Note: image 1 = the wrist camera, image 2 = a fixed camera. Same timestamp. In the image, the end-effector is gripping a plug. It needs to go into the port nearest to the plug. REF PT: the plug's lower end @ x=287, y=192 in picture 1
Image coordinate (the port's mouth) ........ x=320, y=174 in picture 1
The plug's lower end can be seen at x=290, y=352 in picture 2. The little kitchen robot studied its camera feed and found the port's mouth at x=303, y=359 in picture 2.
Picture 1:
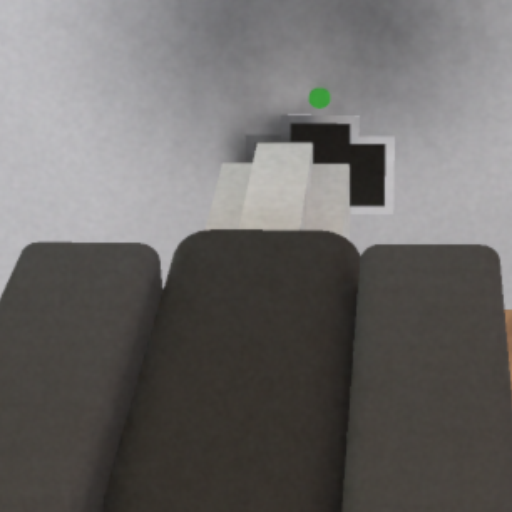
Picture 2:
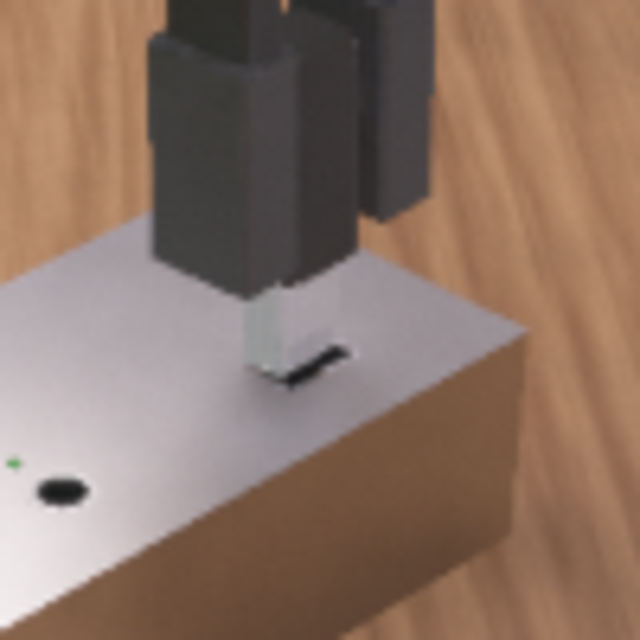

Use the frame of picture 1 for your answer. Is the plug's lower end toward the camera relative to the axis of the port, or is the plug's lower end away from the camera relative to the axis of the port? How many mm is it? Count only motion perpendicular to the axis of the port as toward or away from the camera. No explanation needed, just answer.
away, 1 mm
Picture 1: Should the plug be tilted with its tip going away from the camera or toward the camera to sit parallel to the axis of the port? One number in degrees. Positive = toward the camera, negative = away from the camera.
2
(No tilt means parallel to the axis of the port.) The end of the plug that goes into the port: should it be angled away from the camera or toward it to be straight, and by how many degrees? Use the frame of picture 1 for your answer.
Toward the camera, 2°
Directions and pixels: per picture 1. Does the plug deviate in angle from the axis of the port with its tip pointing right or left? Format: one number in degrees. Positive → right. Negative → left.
1
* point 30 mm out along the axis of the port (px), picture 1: x=298, y=410
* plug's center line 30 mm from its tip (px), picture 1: x=247, y=426
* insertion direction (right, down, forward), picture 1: [-0.01, -0.44, 0.90]
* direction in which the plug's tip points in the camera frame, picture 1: [0.01, -0.40, 0.92]
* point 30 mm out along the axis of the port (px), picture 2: x=313, y=164
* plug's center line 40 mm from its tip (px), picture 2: x=290, y=84
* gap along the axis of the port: 3 mm
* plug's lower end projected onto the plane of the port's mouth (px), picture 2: x=289, y=368
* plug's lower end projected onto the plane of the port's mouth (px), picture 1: x=289, y=176
